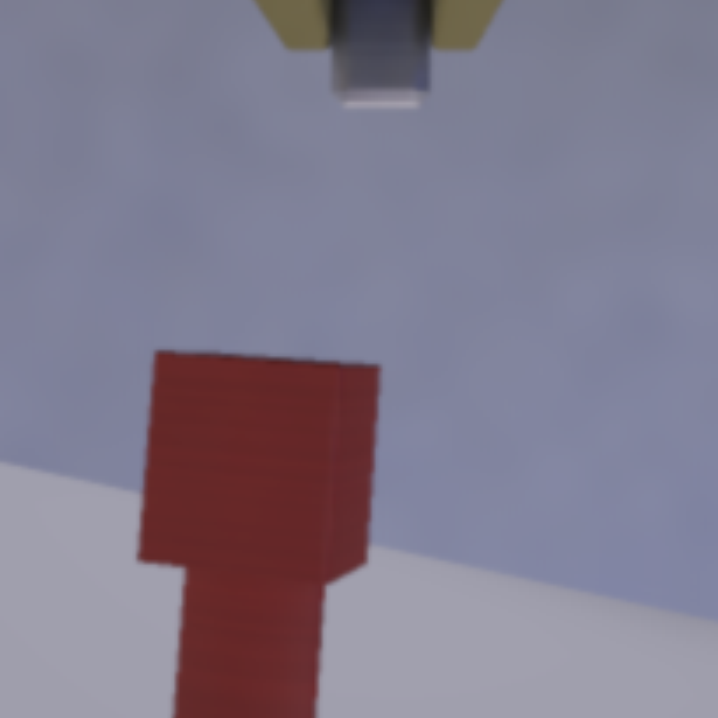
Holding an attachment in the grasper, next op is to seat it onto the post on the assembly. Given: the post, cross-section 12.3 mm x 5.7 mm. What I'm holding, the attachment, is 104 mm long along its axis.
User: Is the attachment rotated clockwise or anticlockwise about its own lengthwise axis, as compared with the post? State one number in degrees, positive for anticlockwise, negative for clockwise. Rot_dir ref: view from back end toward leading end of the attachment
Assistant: +15

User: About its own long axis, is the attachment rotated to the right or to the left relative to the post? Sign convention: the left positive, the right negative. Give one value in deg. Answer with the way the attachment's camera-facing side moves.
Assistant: +15

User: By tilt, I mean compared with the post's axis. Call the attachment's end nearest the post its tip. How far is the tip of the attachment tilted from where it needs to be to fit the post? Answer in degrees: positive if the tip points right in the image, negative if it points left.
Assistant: +4°

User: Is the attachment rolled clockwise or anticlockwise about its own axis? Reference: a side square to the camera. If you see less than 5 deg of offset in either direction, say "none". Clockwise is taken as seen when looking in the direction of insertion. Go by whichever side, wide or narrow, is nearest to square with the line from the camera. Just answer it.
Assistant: anticlockwise

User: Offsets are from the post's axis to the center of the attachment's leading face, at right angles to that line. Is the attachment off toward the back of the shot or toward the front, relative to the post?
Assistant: Toward the front

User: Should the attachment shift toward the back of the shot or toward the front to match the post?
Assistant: Toward the back
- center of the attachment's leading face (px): (270, 357)
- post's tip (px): (381, 104)
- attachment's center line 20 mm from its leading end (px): (257, 535)
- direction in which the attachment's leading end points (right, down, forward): [0.07, -0.99, 0.08]
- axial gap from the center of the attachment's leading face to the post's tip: 0.0308 m
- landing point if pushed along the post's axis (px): (272, 91)
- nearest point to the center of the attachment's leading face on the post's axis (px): (380, 356)
